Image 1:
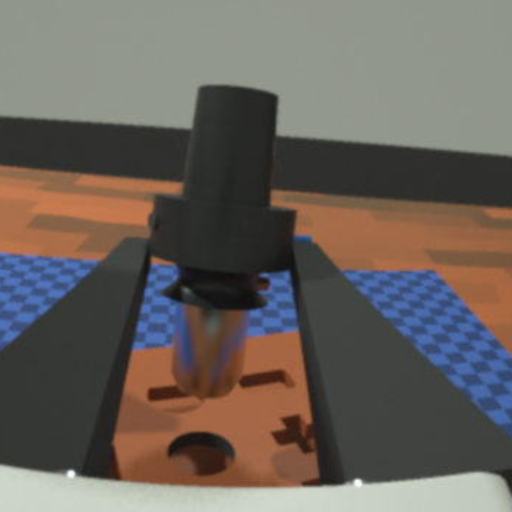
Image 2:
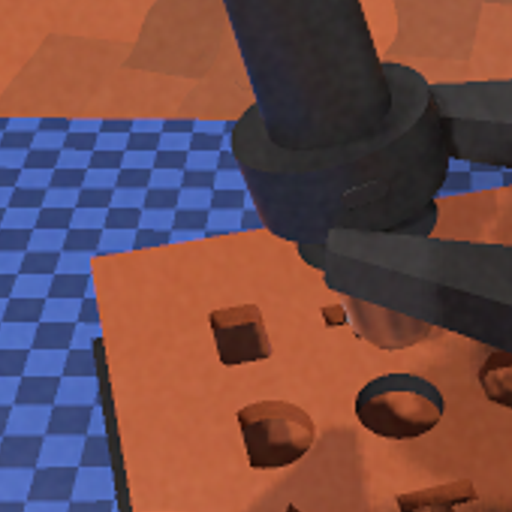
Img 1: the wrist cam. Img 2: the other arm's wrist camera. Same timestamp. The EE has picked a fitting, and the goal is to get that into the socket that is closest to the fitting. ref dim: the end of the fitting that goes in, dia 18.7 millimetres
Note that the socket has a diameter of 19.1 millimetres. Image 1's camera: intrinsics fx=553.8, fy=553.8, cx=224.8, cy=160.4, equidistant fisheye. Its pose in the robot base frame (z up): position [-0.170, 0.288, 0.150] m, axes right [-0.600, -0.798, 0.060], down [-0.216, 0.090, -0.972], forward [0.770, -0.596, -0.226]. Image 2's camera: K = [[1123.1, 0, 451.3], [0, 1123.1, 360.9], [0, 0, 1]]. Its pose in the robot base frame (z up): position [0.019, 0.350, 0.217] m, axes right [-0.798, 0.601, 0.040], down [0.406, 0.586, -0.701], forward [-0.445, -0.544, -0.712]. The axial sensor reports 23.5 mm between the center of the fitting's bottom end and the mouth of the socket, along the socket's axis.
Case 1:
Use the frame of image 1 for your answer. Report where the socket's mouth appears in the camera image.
[201, 452]

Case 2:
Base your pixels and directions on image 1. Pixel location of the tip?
[204, 388]

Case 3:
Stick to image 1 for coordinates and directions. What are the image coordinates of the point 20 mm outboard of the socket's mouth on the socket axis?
[204, 398]

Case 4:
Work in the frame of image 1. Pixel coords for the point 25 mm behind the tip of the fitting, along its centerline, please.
[214, 296]

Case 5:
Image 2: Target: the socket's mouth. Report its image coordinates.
[399, 405]

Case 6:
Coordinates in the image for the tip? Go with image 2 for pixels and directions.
[400, 326]

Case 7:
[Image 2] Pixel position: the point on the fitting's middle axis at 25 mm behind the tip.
[366, 226]

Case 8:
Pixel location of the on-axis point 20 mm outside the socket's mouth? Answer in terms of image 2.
[400, 338]

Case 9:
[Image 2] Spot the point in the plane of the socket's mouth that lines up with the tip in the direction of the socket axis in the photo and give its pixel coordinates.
[399, 405]

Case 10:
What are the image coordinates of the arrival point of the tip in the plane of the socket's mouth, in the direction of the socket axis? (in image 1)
[200, 452]

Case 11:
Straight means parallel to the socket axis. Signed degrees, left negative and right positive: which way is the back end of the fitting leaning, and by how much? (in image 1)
+3.3°

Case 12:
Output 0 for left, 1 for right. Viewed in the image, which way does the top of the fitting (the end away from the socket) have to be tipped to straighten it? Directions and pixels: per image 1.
0

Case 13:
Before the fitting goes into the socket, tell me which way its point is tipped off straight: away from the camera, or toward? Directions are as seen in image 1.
Toward

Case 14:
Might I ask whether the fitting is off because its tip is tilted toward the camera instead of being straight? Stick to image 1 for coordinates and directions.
Yes
